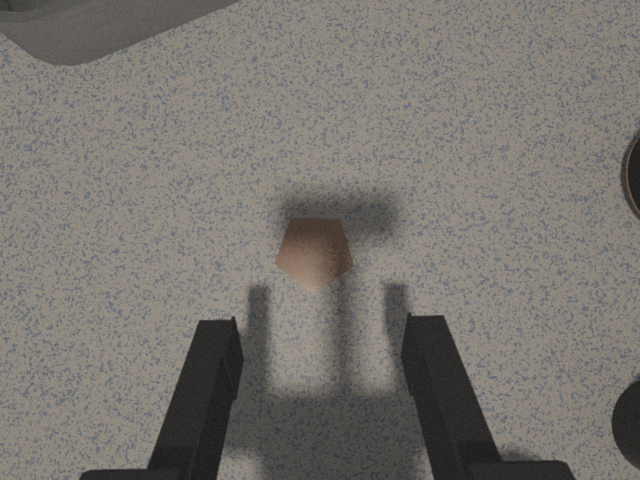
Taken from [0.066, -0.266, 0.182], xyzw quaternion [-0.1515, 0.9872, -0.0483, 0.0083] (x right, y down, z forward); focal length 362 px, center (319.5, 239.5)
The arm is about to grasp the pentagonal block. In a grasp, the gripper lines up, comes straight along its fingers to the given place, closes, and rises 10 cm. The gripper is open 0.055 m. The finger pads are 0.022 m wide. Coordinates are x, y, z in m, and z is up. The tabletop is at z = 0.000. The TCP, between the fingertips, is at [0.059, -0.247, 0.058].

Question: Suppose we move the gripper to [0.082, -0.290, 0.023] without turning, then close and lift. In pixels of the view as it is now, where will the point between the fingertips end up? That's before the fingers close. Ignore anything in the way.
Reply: [302, 213]

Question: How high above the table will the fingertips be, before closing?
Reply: 0.023 m

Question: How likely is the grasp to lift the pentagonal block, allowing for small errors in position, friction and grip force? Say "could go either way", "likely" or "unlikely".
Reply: likely

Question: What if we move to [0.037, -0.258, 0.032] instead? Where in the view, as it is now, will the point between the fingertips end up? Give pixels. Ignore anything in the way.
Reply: [382, 317]

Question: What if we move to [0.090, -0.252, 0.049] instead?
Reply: [245, 292]

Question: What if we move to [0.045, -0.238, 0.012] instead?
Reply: [345, 347]

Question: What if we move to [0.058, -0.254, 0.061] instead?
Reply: [330, 318]

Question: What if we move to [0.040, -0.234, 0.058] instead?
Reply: [364, 393]

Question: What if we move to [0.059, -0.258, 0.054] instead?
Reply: [331, 303]
